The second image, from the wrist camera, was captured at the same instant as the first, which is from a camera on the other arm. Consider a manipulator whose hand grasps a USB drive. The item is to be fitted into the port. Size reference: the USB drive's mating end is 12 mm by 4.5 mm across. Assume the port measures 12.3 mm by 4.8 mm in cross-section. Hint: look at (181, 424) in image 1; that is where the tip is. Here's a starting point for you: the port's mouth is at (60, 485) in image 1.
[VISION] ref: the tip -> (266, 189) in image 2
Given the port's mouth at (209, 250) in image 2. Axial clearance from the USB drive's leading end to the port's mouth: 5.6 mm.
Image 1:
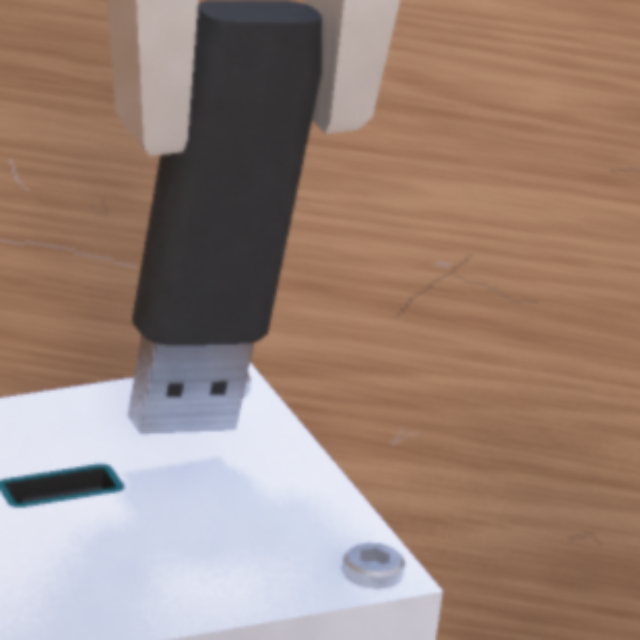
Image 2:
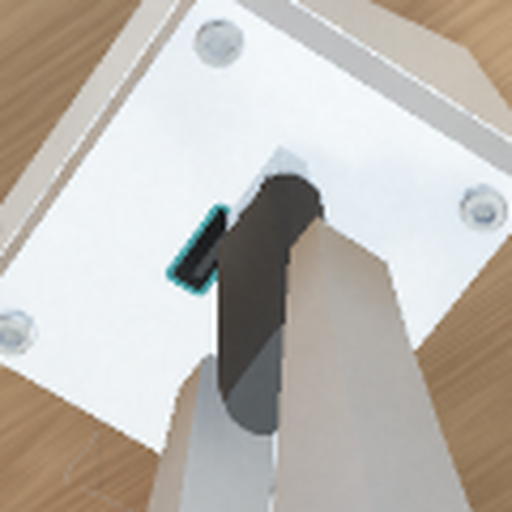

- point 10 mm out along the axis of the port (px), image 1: (63, 410)
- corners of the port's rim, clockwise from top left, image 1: (3, 483), (103, 467), (118, 487), (16, 504)
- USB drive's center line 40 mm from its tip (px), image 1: (244, 91)
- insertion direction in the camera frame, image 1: [0.03, 0.82, 0.58]
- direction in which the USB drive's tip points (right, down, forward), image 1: [-0.08, 0.83, 0.55]
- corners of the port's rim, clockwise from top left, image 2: (219, 208), (249, 225), (199, 291), (170, 274)
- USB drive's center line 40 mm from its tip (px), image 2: (278, 335)
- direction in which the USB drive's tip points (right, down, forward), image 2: [-0.06, -0.21, 0.98]
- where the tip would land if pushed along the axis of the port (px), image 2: (268, 169)
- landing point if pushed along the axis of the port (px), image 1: (178, 465)
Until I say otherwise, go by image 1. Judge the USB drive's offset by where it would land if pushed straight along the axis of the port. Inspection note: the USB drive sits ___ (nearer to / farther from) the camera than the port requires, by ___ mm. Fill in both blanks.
Farther from, 5.6 mm
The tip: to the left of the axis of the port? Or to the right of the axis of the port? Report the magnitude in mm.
right, 13.4 mm
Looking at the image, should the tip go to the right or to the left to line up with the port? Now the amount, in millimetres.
left, 13.4 mm
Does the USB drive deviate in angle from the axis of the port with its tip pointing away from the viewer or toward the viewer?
toward
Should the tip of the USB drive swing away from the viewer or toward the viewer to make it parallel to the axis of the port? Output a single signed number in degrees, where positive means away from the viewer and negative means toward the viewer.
+3
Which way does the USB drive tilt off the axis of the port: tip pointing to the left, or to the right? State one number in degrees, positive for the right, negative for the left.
-6
